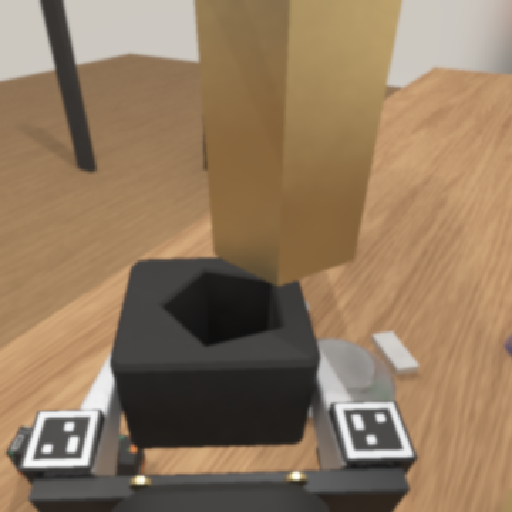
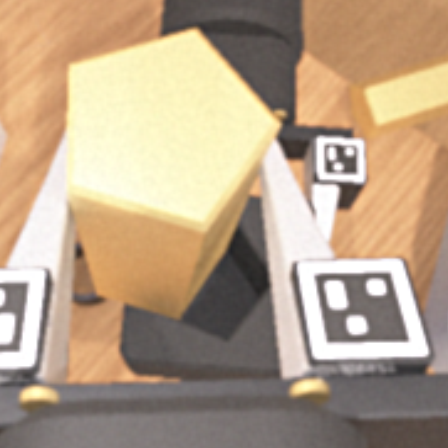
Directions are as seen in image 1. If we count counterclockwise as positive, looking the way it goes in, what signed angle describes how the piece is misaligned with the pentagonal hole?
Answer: 6°
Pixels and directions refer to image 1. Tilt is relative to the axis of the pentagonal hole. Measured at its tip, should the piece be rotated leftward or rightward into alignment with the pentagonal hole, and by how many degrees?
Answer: Leftward, 3°
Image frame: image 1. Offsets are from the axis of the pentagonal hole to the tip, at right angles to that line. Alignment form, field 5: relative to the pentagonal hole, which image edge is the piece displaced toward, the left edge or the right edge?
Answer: Right edge
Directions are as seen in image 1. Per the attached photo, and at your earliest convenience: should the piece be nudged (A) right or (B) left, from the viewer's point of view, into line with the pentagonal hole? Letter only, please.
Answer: B
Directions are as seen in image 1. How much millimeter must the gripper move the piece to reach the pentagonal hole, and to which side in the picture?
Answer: 16 mm to the left
